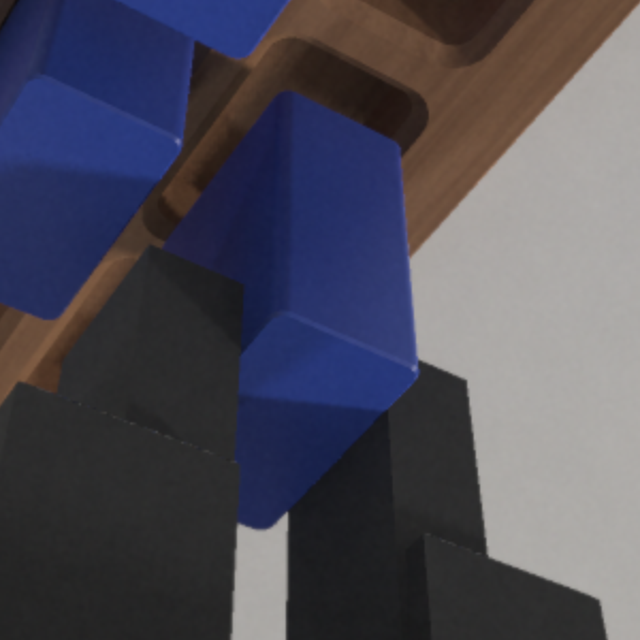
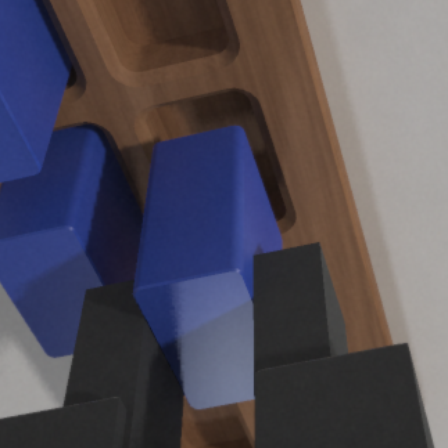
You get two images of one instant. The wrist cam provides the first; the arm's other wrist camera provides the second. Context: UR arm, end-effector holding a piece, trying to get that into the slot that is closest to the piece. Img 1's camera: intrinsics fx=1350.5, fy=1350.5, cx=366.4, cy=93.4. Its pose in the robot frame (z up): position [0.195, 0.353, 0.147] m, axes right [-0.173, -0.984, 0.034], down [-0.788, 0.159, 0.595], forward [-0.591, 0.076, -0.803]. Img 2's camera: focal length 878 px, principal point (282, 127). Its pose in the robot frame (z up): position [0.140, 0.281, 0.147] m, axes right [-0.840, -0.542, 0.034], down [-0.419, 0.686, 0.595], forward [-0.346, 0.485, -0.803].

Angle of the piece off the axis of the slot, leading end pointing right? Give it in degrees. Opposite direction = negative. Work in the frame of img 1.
0
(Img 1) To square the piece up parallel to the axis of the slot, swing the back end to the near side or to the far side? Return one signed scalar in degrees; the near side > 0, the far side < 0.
0
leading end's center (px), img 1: (277, 199)
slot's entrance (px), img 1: (281, 167)
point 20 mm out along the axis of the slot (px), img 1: (278, 276)
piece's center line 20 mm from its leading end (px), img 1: (274, 314)
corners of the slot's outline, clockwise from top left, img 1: (282, 38), (423, 109), (281, 280), (147, 221)
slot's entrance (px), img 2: (218, 174)
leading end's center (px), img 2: (220, 195)
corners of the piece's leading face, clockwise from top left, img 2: (150, 142), (241, 122), (283, 242), (200, 259)
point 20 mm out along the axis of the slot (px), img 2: (216, 245)
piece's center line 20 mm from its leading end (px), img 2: (217, 269)
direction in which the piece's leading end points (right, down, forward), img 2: [-0.03, -0.59, 0.80]
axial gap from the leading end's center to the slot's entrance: 5.3 mm
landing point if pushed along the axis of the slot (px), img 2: (220, 177)
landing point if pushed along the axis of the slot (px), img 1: (278, 172)
